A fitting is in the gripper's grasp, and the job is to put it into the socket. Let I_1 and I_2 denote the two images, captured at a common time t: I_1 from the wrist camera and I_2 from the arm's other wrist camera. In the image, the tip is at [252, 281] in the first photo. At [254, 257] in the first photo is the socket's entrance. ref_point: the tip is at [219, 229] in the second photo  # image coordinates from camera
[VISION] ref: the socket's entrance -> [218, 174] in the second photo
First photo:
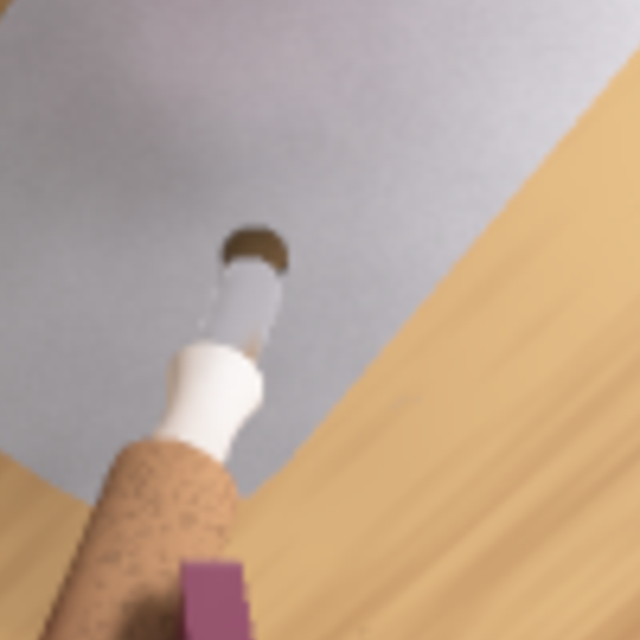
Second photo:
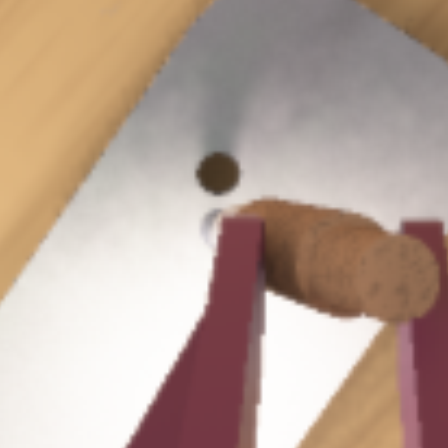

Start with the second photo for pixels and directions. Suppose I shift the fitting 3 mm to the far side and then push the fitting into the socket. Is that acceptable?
Not yet. That move goes the wrong way. Swing the fitting's tail end 12° left and 15° to the far side, pivoting on its tip. Shift the fitting 3 mm to the near side. Then push it straight in.
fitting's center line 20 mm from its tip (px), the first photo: [185, 458]
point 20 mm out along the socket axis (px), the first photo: [248, 366]
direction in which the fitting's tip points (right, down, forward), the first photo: [0.31, -0.57, 0.76]
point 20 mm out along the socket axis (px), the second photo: [220, 227]
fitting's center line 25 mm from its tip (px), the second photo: [272, 244]
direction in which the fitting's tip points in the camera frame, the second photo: [-0.25, 0.11, 0.96]
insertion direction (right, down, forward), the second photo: [-0.05, -0.15, 0.99]
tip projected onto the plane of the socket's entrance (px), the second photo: [218, 198]
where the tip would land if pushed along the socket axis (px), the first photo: [256, 222]
